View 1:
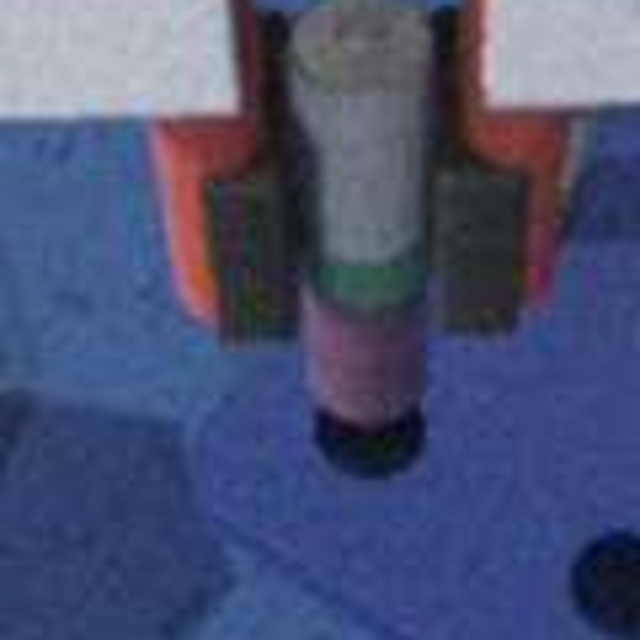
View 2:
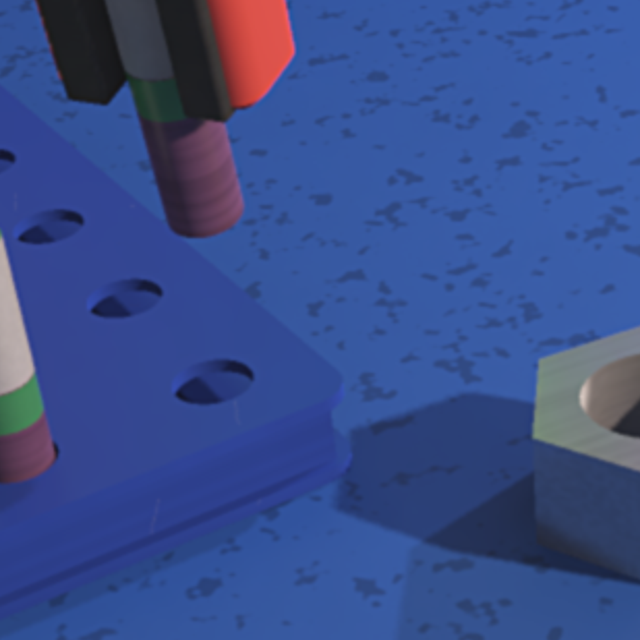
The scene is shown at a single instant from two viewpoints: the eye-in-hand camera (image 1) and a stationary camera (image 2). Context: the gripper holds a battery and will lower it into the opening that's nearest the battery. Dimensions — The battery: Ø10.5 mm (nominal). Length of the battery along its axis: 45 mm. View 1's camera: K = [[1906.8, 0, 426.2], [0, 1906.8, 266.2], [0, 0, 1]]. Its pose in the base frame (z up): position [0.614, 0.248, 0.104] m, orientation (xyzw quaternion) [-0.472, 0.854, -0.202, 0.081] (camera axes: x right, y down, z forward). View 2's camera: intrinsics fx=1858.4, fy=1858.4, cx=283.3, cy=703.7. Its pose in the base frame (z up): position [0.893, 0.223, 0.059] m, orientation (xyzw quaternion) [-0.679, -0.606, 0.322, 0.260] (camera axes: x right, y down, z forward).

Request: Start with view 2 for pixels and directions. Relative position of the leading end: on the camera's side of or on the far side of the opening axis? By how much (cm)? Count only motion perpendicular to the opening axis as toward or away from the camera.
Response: far side, 0.27 cm

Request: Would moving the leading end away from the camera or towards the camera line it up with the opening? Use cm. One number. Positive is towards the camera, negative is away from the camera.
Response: 0.27

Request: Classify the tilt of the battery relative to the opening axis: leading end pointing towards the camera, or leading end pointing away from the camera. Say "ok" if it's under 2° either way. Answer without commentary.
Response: away

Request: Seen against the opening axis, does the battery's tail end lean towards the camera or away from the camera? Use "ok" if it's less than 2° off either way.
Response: towards

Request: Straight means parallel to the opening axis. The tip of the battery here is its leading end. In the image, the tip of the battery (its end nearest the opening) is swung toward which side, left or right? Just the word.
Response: right

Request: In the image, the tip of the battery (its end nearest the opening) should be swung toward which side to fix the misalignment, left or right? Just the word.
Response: left

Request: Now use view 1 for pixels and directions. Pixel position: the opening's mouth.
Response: (371, 425)

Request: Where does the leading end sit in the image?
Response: (369, 374)

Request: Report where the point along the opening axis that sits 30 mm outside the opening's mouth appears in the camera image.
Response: (380, 306)

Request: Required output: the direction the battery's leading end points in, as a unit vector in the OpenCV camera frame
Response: [-0.01, 0.58, 0.81]

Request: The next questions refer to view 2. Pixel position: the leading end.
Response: (205, 215)

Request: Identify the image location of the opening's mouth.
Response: (212, 381)

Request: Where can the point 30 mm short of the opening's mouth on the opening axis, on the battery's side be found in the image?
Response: (178, 182)

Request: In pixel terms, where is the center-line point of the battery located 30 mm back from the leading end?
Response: (154, 13)

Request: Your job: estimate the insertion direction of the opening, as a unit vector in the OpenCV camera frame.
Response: [0.12, 0.74, 0.66]

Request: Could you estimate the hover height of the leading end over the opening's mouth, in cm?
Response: 2.36 cm

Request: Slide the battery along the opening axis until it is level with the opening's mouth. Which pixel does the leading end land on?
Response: (230, 368)

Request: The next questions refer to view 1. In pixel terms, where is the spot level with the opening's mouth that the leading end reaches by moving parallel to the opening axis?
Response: (363, 461)

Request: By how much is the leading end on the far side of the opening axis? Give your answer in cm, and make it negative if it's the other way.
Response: -0.39

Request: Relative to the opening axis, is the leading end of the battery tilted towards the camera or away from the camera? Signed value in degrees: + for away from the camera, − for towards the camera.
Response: -11

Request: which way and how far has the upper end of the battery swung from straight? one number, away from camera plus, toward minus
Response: +11°
